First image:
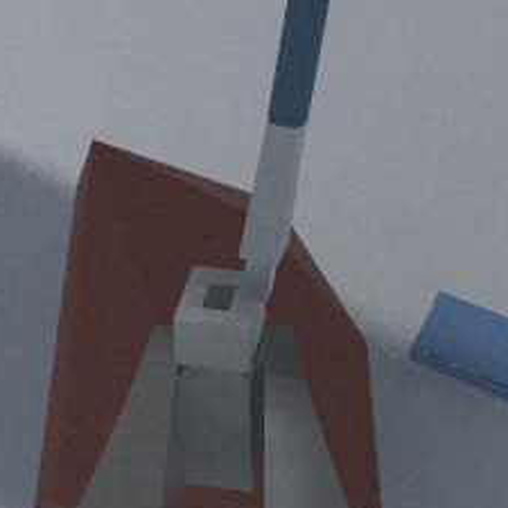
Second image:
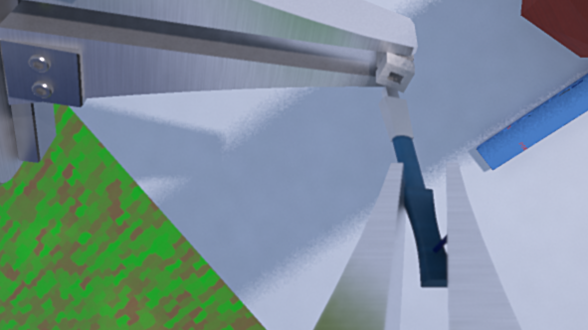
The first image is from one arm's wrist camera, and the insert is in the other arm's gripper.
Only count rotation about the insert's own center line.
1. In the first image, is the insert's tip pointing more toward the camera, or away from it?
away

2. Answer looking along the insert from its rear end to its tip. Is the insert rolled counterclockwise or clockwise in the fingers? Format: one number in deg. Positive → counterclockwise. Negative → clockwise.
-32

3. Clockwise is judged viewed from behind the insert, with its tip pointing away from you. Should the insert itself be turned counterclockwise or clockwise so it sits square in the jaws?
counterclockwise
